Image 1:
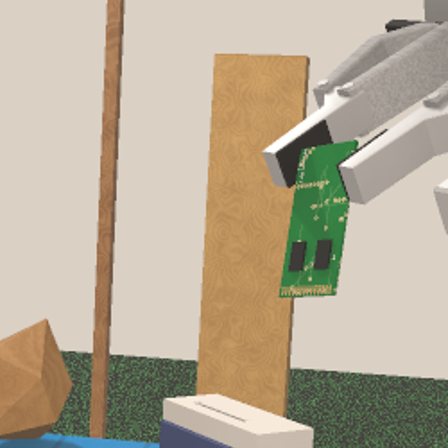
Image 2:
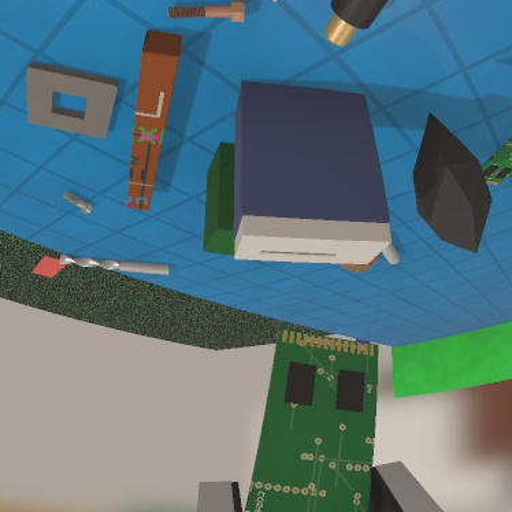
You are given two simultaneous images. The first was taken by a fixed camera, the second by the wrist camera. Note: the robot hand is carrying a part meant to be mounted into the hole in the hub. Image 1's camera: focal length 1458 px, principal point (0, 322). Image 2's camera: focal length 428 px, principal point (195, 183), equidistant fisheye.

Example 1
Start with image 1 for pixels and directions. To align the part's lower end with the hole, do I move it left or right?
Left
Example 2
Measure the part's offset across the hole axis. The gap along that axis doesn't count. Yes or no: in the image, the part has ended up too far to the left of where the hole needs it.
No
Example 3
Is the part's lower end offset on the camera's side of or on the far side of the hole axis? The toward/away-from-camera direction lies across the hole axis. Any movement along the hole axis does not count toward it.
Far side
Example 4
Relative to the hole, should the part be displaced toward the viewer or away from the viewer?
Toward the viewer
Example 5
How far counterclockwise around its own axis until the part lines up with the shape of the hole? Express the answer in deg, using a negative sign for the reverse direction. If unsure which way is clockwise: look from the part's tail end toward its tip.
-2.3
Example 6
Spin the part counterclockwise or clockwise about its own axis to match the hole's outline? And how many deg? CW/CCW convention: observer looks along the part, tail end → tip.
2.3 degrees clockwise
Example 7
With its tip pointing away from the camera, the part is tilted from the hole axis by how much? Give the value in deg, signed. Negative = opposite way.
-17.9
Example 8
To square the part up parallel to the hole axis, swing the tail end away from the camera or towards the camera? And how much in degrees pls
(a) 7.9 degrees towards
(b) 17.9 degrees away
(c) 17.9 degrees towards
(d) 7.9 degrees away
c
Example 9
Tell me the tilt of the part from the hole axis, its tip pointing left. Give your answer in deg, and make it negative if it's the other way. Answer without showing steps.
4.9
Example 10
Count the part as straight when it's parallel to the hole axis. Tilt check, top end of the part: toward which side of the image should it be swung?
Left
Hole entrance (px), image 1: (221, 411)
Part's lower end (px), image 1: (306, 296)
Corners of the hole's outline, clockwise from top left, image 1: (194, 402), (200, 402), (250, 420), (244, 421)
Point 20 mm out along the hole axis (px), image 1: (224, 358)
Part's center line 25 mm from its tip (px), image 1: (316, 232)
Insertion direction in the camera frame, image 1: [-0.03, 0.98, 0.17]
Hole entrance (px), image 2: (300, 254)
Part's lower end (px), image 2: (329, 338)
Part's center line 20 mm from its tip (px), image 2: (323, 403)
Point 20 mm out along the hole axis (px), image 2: (301, 302)
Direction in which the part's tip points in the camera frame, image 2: [0.23, -0.68, 0.70]
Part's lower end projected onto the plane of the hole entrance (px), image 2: (321, 210)
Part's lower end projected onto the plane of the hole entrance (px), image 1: (299, 401)
